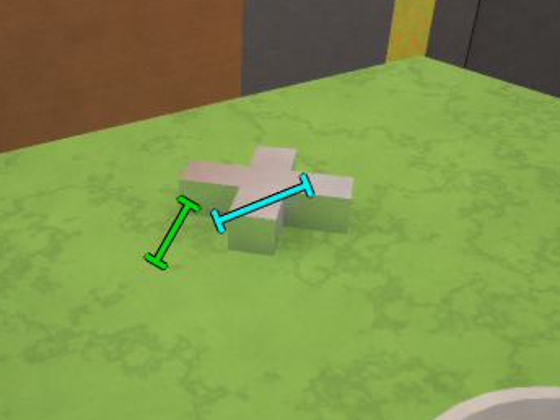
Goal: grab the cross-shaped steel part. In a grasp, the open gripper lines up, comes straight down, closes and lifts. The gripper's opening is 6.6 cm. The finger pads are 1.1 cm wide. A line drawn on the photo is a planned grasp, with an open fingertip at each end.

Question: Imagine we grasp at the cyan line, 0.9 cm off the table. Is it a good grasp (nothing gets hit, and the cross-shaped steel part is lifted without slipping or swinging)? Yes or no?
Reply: Yes
